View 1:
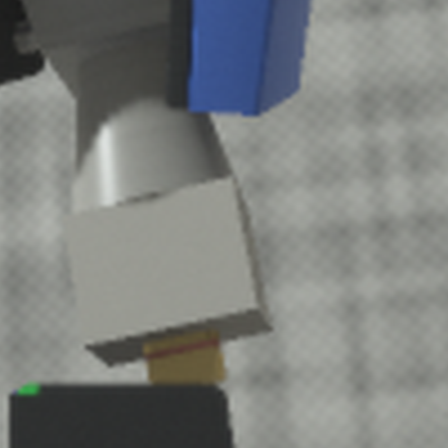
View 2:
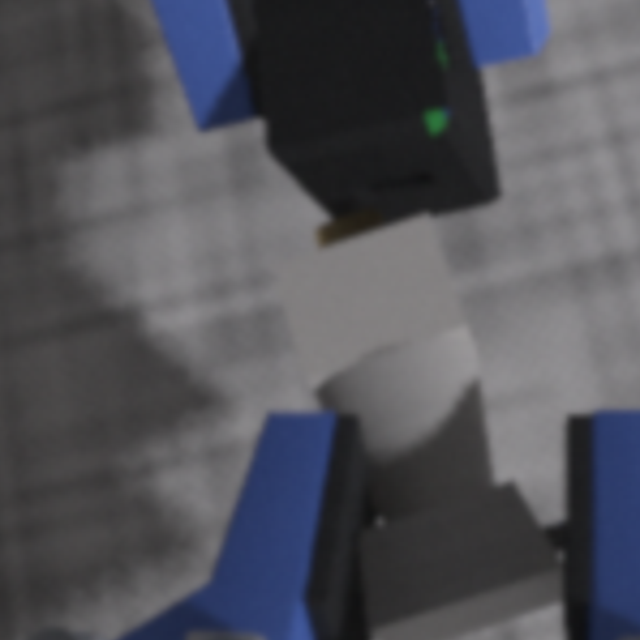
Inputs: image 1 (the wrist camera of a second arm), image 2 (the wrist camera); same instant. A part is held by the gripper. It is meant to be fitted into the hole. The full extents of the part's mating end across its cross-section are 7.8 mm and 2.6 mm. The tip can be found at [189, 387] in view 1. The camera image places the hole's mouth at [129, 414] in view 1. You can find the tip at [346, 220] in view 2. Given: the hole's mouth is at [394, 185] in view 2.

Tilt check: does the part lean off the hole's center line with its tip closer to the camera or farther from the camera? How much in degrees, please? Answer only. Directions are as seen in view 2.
5° farther
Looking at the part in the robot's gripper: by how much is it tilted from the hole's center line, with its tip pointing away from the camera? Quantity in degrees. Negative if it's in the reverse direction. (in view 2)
+5
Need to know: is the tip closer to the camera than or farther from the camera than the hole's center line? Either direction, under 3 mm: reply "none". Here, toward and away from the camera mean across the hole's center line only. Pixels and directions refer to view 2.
none
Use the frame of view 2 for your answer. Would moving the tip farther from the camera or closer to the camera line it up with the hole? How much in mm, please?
1.6 mm closer
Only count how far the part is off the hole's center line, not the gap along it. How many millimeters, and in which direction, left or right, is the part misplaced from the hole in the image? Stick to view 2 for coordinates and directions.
5.6 mm, left
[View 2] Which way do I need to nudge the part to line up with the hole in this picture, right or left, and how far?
Right, 5.6 mm
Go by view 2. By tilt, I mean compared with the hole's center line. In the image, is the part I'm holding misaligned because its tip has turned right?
No
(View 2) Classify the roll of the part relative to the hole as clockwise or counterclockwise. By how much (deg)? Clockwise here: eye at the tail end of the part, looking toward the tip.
Unclear from this view: somewhere between 28° clockwise and 1° counterclockwise. A closer look or another angle would help.
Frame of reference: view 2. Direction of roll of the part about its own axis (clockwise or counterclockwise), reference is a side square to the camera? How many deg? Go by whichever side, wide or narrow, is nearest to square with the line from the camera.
Hard to tell from this view: probably between 13° clockwise and 16° counterclockwise. A closer look or another angle would help.
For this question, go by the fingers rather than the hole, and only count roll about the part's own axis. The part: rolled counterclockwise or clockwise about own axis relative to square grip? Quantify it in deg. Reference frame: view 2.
Hard to tell from this view: somewhere between 22° clockwise and 7° counterclockwise. I'd look again from closer, or from another side.
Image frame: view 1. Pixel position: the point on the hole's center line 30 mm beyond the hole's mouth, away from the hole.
[135, 135]
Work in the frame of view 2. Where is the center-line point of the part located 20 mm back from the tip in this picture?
[398, 382]
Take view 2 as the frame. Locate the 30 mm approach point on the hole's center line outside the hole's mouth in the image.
[431, 449]
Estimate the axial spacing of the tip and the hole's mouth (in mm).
2.8
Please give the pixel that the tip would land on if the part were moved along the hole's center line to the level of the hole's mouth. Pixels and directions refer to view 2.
[344, 197]
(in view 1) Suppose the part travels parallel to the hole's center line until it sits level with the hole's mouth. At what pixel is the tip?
[189, 414]
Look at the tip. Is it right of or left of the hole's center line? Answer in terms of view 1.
right
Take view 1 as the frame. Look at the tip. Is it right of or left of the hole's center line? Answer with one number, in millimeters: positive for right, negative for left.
+5.9
